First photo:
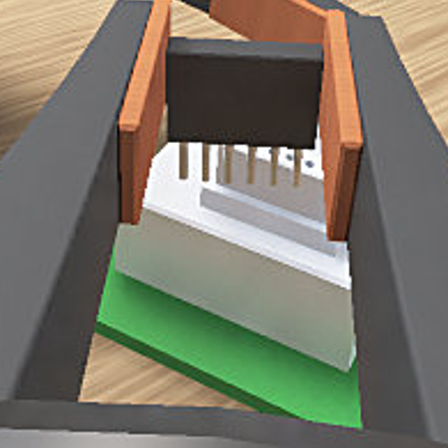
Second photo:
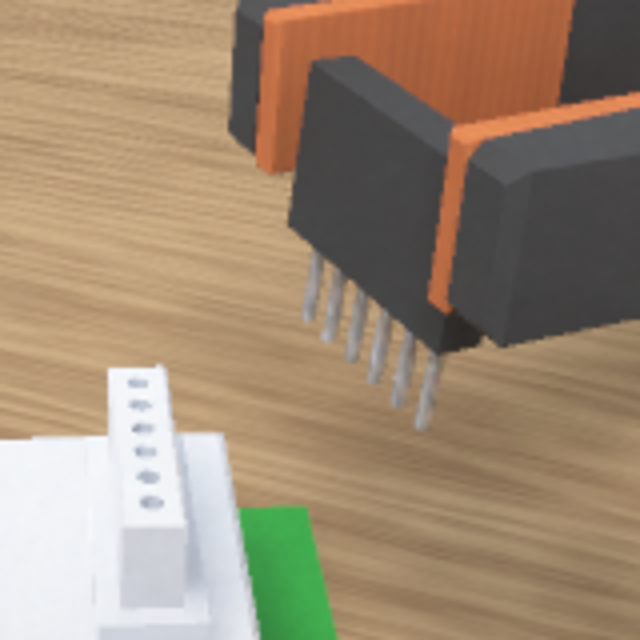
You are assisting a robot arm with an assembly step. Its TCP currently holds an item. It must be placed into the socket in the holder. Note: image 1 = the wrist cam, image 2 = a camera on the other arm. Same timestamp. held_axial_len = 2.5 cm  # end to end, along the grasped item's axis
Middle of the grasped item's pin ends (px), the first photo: [239, 181]
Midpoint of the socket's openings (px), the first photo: [282, 154]
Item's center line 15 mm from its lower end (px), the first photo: [242, 103]
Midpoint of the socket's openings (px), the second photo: [145, 438]
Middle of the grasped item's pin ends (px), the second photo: [362, 369]
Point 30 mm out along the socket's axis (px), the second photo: [151, 122]
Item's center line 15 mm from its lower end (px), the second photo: [391, 216]
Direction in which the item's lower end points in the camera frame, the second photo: [-0.09, 0.79, 0.61]
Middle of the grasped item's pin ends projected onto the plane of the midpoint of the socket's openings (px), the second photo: [355, 430]
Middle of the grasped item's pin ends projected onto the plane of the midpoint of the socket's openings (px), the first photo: [236, 213]
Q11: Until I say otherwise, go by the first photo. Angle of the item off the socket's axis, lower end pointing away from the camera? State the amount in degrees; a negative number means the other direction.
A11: 3
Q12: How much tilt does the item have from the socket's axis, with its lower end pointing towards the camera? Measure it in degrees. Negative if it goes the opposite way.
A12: -3
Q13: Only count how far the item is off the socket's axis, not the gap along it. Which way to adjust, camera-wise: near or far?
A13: Far.
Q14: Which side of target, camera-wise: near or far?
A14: Near.
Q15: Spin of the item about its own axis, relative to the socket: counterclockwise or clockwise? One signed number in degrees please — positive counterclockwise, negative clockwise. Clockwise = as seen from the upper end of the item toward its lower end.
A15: 24
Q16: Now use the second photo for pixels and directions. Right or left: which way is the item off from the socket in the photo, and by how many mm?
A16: Right, 18.4 mm
